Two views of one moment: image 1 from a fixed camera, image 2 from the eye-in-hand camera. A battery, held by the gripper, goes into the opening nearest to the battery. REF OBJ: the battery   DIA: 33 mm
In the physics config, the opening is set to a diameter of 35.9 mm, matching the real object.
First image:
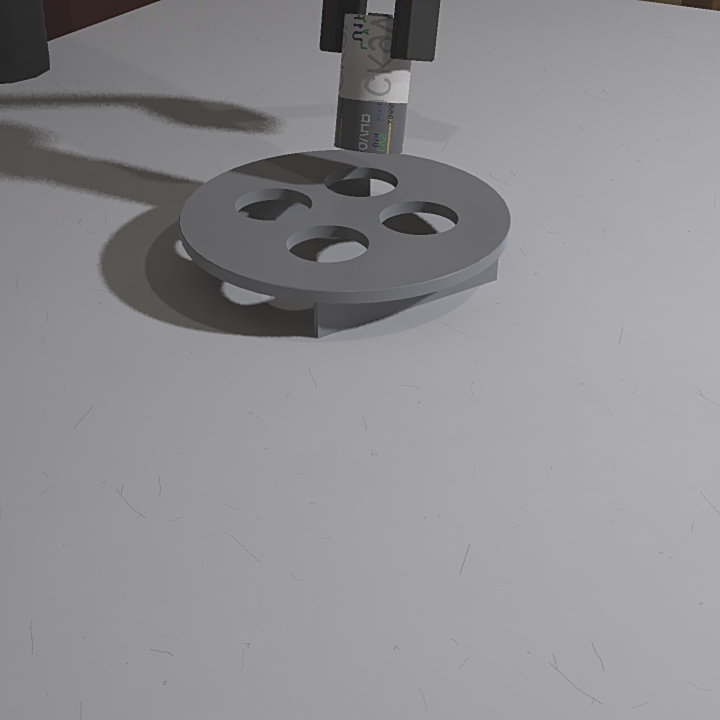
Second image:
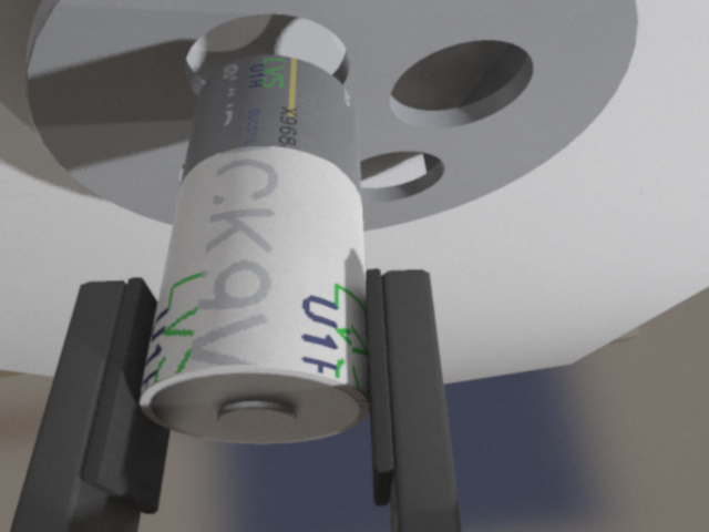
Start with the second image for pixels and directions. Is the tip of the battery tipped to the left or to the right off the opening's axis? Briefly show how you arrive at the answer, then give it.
Tip at (278, 122)
50 mm back along its center line: (262, 344)
If it were straight, that would be at (304, 364)
The difference has a component of 37.5 px to the left
At about 6.03 px/mm, that's 37.5 / 6.03 = 6.2 mm
Its tail end leans asin(6.2 / 50) = 7° that way, so its tip points to the right
=> Right
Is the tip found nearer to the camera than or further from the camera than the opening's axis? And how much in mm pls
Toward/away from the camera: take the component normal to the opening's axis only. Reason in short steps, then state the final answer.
The second image: tip at (278, 122), opening at (269, 73)
The first image: tip at (368, 149), opening at (361, 181)
Let g be the gap along the axis, d the offset away from the second image's camera, and s the offset to the right in the second image
s ≈ 0.6 mm
In the second image it looks 9.6 mm out along the axis: 0.8 g + 0.6 d = 9.6
In the first image it looks 15.2 mm out along the axis: 0.92 g - 0.29 d - 0.27 s = 15.2
Solving: g = 15.3 mm, d = -4.4 mm
=> Nearer, 4.4 mm
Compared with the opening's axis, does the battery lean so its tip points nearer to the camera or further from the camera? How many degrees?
Further, 15 deg
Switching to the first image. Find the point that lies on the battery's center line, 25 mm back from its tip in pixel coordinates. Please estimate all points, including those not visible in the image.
(373, 96)
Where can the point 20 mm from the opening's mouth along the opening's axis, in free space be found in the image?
(361, 142)
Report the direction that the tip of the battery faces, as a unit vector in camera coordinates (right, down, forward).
[-0.09, 0.96, 0.28]
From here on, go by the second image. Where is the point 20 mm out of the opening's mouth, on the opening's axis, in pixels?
(278, 152)
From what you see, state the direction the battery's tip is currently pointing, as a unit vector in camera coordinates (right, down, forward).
[-0.03, -0.83, 0.56]
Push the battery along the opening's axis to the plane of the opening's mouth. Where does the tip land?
(271, 60)
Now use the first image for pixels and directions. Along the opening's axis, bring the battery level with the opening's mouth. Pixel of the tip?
(368, 179)
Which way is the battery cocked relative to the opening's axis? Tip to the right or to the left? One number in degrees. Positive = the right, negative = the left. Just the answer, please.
-5
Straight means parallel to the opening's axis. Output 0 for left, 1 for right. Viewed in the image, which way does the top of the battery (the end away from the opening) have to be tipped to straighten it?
0
